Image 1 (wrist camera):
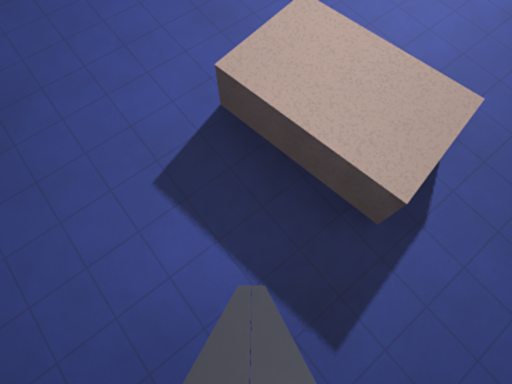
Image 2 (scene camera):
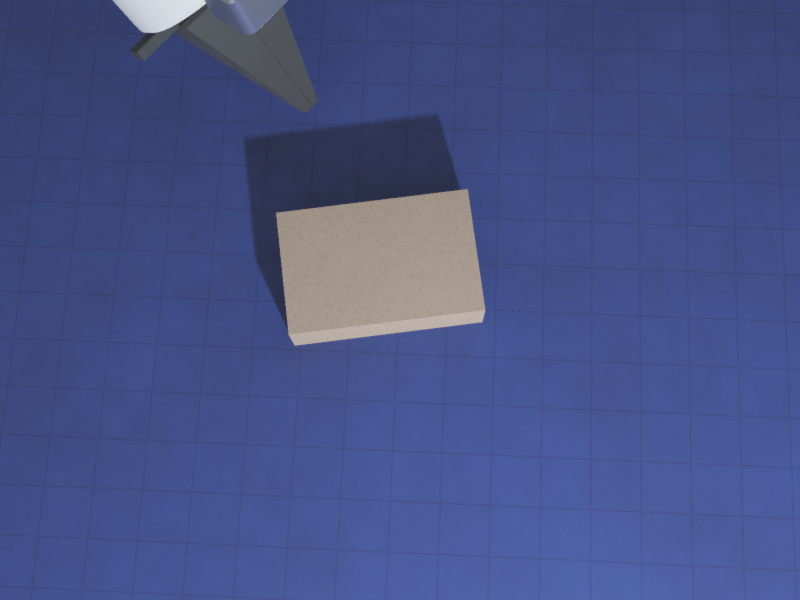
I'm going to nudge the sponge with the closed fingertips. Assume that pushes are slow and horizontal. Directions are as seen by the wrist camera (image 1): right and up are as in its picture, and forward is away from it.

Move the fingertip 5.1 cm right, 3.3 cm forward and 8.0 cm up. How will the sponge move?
It slides, and turns counterclockwise by about 20° (seen from above).
